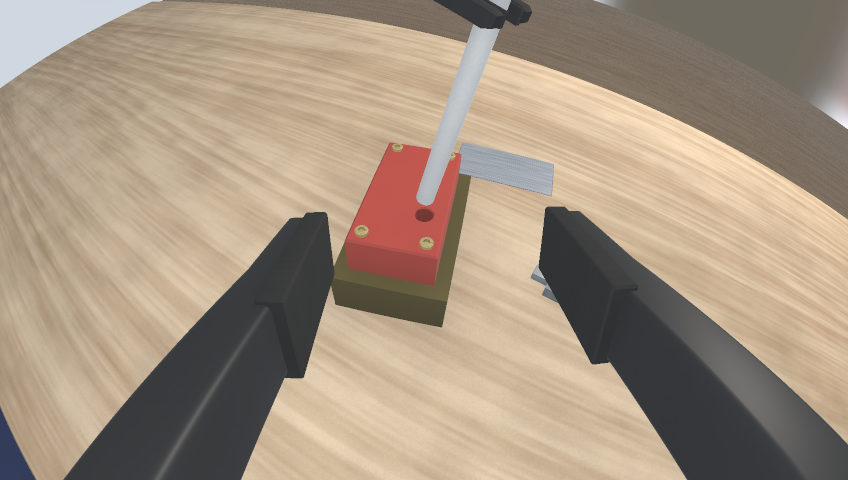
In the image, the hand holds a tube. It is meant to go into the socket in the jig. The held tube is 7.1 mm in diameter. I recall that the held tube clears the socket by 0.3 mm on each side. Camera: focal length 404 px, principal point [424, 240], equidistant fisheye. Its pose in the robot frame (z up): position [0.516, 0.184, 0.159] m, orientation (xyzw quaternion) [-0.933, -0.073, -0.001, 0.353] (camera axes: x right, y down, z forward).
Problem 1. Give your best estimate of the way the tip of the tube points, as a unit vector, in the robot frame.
[-0.18, 0.11, -0.98]

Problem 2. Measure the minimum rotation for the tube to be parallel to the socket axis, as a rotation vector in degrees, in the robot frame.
[-6, -10, 0]

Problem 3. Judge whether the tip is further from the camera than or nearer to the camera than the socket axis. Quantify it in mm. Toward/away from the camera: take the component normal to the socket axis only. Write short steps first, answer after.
Tip at [425, 198], socket at [423, 214]
Gap along the axis ≈ 10.5 mm
Pushed straight in, it lands at [423, 216]
Its miss has a component of 2.4 px nearer to the camera
Scale that way ≈ 1.71 px/mm
Offset = 2.4 / 1.71 = 1.4 mm
=> nearer, 1.4 mm

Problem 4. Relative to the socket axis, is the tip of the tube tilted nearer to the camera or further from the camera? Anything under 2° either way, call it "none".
further

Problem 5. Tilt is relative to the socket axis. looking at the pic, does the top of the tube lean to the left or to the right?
right

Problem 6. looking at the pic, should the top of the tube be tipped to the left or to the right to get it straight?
left

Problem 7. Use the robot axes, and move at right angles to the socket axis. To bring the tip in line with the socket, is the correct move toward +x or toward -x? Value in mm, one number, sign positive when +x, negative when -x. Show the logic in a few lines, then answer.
Move to the right ≈ 0.1 mm, along [1.00, 0.08, 0.00]
Move further from the camera ≈ 1.4 mm, along [-0.08, 1.00, 0.00]
x: 0.1 × 1.0 + 1.4 × -0.08 = 0.0 mm
=> 0.0
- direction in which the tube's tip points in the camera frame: [-0.22, 0.54, 0.81]
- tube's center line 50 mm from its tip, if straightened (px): [433, 83]
